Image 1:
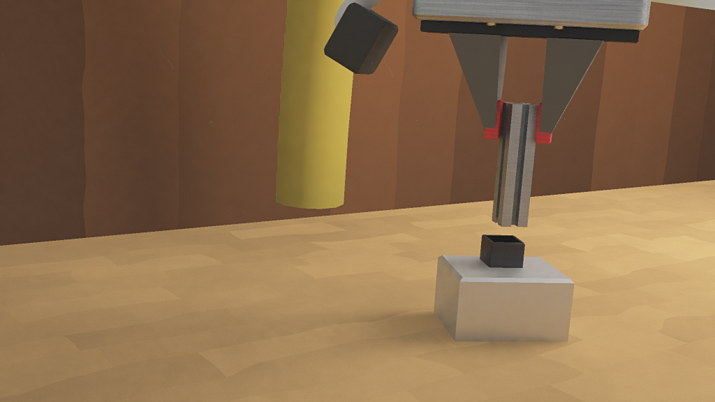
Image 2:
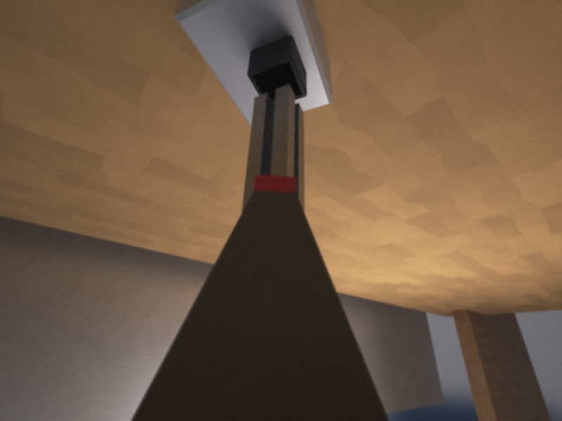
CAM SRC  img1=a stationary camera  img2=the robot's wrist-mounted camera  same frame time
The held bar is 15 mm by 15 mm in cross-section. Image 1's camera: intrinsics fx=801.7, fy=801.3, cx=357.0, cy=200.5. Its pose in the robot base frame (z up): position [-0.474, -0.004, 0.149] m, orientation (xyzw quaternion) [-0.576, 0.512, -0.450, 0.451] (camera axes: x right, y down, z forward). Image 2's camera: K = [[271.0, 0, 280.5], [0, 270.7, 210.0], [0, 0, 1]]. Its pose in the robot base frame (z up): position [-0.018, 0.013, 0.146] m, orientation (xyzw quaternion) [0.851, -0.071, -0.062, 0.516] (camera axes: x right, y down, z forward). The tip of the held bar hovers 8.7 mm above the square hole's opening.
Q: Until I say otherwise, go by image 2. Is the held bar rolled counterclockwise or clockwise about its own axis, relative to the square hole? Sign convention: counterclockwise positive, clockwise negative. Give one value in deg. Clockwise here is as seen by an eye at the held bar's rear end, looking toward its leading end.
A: 3

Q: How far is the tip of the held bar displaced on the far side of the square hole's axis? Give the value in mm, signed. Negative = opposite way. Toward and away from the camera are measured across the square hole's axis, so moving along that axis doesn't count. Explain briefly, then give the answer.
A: Image 2: leading end at (279, 105), square hole at (277, 85)
Image 1: leading end at (509, 223), square hole at (503, 238)
Let g be the gap along the axis, d the offset away from image 2's camera, and s the offset to the right in image 2
s ≈ 1.2 mm
In image 2 it looks 7.2 mm out along the axis: 0.61 g + 0.79 d - 0.01 s = 7.2
In image 1 it looks 8.7 mm out along the axis: 0.98 g - 0.02 d + 0.22 s = 8.7
Solving: g = 8.7 mm, d = 2.4 mm
Final answer: 2.4

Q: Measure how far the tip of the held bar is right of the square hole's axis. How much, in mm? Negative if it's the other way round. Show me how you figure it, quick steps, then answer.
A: Leading end at (279, 105), square hole at (277, 85)
Gap along the axis ≈ 8.7 mm
Pushed straight in, it lands at (280, 90)
Its miss has a component of 2.9 px right
Scale that way ≈ 2.4 px/mm
Offset = 2.9 / 2.4 = 1.2 mm
Final answer: 1.2

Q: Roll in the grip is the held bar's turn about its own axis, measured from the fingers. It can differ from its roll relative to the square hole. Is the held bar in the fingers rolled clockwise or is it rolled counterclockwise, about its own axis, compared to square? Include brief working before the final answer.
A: Across its leading end, its midline runs from (263, 111) to (296, 98)
Square in the fingers, that would run from (261, 104) to (298, 106)
So it's rolled about 28° counterclockwise
Final answer: counterclockwise
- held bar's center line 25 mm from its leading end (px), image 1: (513, 179)
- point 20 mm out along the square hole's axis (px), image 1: (506, 203)
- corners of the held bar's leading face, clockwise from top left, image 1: (491, 220), (516, 221), (527, 227), (501, 226)
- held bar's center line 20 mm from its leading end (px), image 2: (277, 143)
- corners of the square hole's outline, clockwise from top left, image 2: (251, 75), (288, 61), (302, 94), (268, 105)
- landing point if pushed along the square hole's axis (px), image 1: (507, 239)
